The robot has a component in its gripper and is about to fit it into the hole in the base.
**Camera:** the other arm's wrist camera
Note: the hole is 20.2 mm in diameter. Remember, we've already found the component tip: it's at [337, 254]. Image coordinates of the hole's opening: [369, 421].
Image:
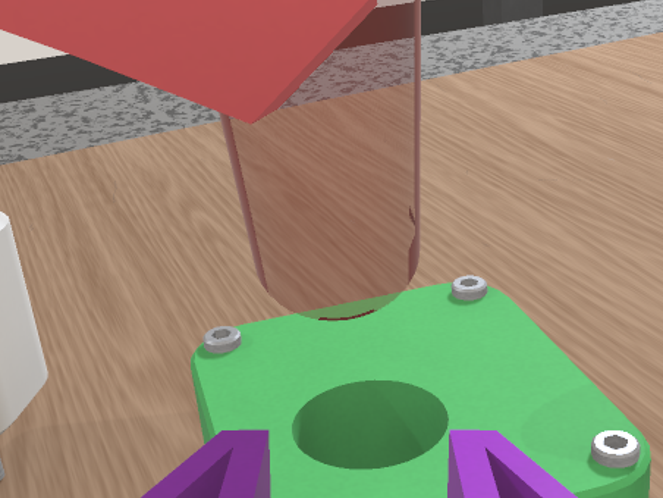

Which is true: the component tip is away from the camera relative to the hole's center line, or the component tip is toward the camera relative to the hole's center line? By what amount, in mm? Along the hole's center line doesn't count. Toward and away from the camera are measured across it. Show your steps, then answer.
Leading end at [337, 254], hole at [369, 421]
Gap along the axis ≈ 23.7 mm
Pushed straight in, it lands at [354, 421]
Its miss has a component of 1.6 px away from the camera
Scale that way ≈ 4.37 px/mm
Offset = 1.6 / 4.37 = 0.4 mm
Answer: away, 0.4 mm
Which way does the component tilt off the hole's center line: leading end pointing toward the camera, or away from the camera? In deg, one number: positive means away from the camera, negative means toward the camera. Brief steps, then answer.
If it were straight, the component would be seen about 66° from end-on
It's seen about 35° from end-on
Its upper end leans 66 - 35 = 31° toward the camera, so its leading end points away from the camera
Answer: 31
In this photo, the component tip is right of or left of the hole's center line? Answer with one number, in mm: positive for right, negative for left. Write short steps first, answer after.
Leading end at [337, 254], hole at [369, 421]
Gap along the axis ≈ 23.7 mm
Pushed straight in, it lands at [354, 421]
Its miss has a component of 15.8 px left
Scale that way ≈ 7.77 px/mm
Offset = 15.8 / 7.77 = 2.0 mm
Answer: -2.0
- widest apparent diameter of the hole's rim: 157 px
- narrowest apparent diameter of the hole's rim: 88 px
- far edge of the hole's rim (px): [365, 380]
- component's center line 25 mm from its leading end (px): [320, 109]
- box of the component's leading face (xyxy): [263, 195, 411, 317]
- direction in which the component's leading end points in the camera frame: [0.05, 0.55, 0.84]
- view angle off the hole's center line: 56 degrees
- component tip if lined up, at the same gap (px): [354, 254]
